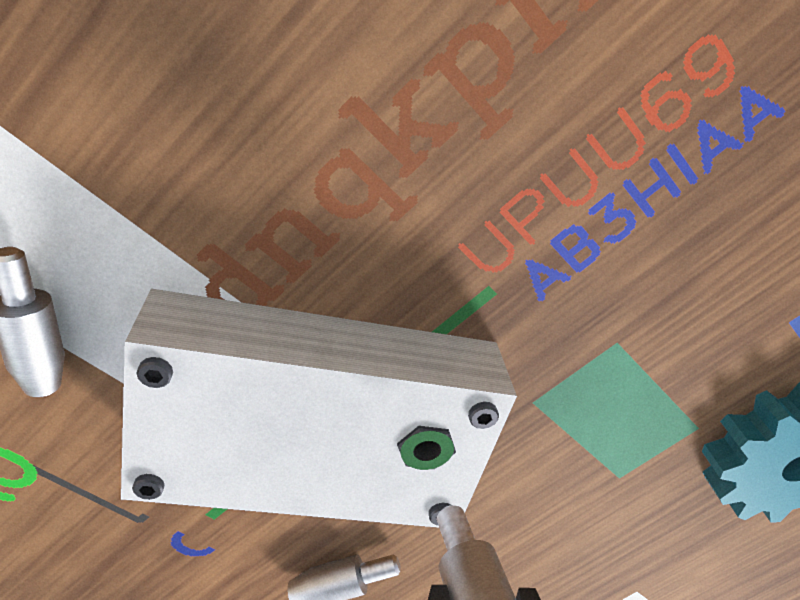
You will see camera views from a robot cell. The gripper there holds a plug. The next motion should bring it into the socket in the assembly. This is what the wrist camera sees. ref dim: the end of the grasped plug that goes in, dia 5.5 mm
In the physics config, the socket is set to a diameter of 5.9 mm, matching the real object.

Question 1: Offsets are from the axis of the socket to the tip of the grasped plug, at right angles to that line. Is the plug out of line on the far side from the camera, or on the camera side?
On the far side from the camera, 2.8 mm.

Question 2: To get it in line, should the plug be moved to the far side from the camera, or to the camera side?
To the camera side, 2.8 mm.

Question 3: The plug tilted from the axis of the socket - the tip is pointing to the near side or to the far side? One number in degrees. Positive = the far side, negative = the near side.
1
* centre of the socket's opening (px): (427, 450)
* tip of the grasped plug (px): (449, 512)
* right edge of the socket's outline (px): (441, 448)
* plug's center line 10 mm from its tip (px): (465, 556)
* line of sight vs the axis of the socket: 47 degrees
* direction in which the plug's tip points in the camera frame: [-0.22, -0.48, 0.85]
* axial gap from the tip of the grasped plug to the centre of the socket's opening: 14.0 mm
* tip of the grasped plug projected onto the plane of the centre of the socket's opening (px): (438, 458)
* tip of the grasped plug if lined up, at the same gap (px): (436, 505)
